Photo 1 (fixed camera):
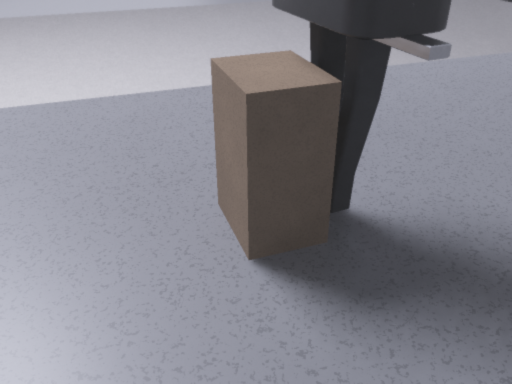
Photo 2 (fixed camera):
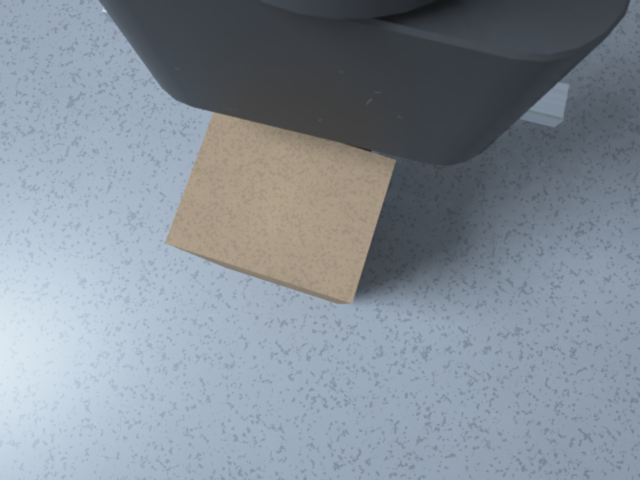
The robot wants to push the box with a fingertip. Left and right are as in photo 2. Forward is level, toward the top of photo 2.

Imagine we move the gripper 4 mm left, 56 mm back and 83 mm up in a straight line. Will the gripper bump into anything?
Yes
